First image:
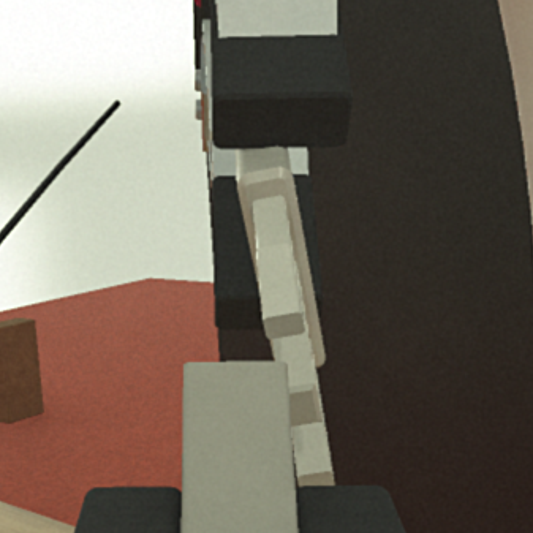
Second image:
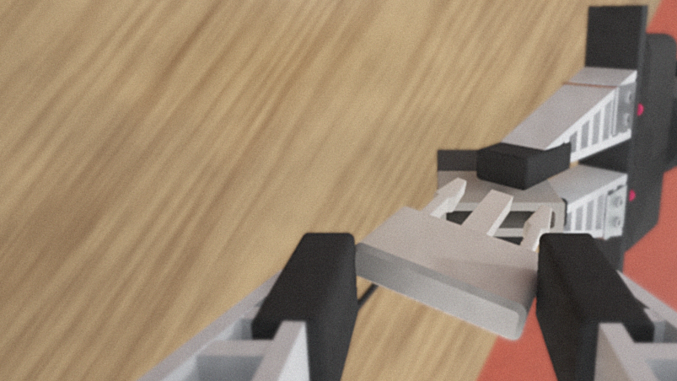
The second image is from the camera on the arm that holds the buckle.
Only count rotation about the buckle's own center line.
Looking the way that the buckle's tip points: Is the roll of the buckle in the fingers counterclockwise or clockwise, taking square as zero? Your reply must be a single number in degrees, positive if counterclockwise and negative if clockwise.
-11

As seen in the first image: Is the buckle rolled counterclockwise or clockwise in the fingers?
Counterclockwise

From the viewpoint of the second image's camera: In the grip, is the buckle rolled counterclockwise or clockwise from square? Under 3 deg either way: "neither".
Clockwise

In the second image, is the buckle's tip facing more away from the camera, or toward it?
Away

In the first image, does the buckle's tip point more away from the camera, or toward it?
Toward

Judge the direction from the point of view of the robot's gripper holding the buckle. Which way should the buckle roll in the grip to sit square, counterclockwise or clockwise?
Counterclockwise
